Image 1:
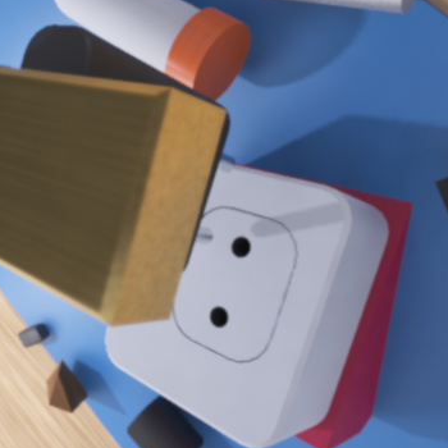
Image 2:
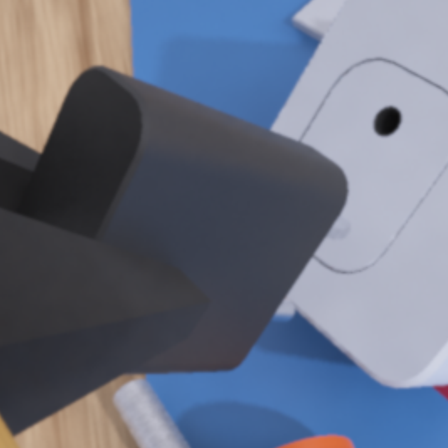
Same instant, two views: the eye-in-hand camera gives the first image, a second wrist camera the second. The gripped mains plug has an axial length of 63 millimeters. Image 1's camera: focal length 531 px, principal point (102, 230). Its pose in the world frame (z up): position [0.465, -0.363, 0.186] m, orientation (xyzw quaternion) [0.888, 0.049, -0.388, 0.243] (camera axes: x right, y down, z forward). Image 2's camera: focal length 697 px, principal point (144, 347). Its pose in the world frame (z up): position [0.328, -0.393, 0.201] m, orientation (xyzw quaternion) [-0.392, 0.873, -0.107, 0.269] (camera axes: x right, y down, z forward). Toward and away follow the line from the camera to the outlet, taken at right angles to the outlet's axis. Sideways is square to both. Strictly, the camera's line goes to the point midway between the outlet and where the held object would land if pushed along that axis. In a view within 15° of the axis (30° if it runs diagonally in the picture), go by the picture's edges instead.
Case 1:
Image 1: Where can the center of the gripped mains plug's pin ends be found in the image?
(217, 200)
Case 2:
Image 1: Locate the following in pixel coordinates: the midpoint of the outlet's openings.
(229, 282)
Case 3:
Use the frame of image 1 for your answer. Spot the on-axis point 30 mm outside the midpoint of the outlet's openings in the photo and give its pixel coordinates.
(161, 278)
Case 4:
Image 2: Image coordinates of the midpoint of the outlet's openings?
(357, 167)
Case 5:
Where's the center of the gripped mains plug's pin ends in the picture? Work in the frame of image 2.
(313, 270)
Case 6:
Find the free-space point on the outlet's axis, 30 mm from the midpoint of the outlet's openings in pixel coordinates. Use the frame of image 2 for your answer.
(265, 131)
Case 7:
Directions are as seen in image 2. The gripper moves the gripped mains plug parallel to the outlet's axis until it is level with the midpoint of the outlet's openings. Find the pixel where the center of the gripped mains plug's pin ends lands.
(326, 273)
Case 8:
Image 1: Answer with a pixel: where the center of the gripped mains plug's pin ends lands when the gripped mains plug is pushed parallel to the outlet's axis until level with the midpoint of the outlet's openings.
(227, 203)
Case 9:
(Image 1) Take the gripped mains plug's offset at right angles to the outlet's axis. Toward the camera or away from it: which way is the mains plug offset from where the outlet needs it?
Away
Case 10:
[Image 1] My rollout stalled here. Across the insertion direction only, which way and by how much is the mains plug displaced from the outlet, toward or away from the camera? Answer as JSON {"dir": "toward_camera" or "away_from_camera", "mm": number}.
{"dir": "away_from_camera", "mm": 4.4}
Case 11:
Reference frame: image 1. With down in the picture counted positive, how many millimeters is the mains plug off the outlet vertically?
-20.1 mm
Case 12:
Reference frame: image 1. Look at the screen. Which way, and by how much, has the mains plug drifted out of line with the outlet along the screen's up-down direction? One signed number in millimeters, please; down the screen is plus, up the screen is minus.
-20.1 mm
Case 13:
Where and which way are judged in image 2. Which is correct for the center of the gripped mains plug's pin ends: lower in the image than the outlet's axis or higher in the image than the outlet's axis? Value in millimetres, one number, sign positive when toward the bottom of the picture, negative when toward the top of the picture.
20.6
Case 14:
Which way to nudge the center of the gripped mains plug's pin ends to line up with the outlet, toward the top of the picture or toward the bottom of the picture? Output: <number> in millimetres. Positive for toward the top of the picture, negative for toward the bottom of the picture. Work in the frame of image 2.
20.6
